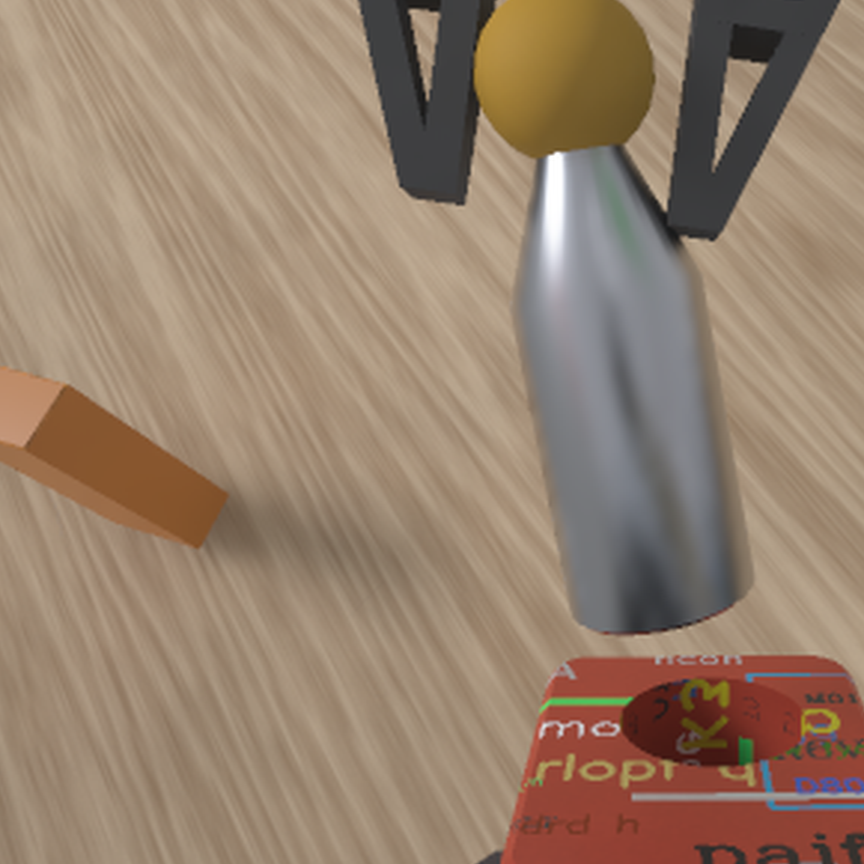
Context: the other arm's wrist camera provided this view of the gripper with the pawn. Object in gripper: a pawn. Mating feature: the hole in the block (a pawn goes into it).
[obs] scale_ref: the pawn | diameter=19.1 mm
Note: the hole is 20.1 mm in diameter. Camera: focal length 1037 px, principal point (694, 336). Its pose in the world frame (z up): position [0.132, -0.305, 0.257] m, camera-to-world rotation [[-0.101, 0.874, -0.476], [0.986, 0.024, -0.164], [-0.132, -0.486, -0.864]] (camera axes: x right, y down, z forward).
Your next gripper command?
Swing the pawn's back end 10° to the right, pivoting on its leading end. Move the pawn 5.2 mm to the right and 4.3 mm further from the camera. Then slide it straight in.
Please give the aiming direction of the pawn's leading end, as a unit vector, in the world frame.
[0.77, 0.17, -0.61]
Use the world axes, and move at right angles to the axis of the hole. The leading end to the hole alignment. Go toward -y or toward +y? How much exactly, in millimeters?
+y, 4.4 mm
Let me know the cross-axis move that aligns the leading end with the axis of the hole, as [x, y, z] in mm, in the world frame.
[-3.0, 4.4, -4.2]
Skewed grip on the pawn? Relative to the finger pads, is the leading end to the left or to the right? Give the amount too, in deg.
right, 18°
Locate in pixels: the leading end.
(663, 595)
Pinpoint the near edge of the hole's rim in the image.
(715, 767)
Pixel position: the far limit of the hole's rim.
(711, 677)
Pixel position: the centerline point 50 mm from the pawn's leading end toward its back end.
(570, 102)
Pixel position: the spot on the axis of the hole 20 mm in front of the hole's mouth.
(714, 537)
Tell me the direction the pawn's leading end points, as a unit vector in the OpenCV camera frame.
[0.17, 0.98, 0.13]
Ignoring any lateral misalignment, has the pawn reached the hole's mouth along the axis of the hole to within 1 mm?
no
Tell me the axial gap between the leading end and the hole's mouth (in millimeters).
15.2 mm
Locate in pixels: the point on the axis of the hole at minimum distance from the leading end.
(714, 581)
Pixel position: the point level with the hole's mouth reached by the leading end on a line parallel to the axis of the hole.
(663, 738)
